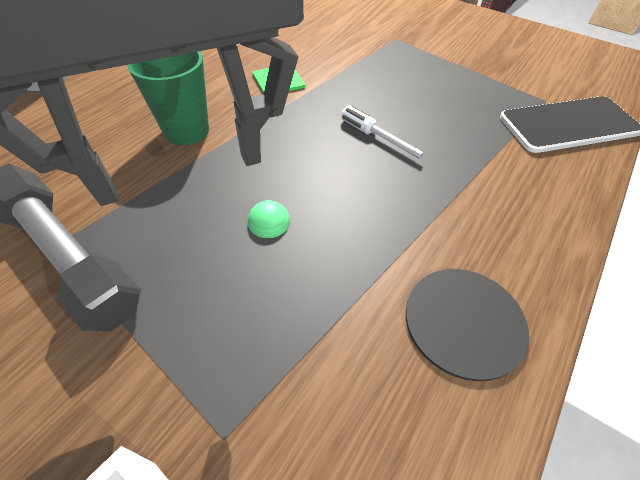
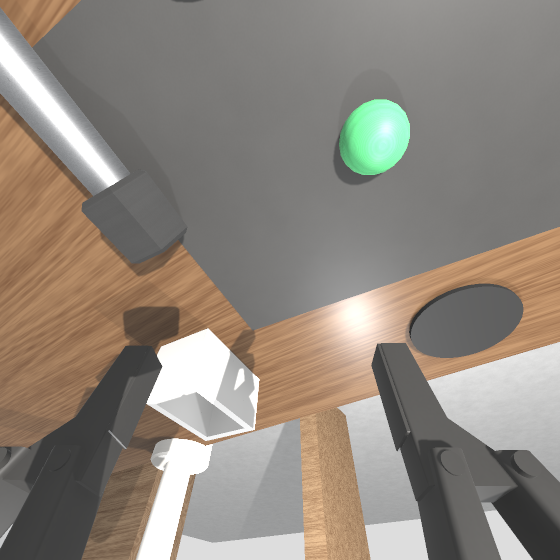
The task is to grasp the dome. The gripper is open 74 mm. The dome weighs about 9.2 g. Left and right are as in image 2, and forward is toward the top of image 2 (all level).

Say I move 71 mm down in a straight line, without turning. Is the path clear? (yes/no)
yes
